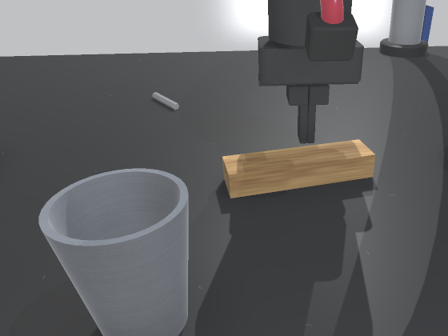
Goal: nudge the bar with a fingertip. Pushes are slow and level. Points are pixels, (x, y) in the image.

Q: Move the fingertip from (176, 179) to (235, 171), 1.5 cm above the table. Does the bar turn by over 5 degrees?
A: No.
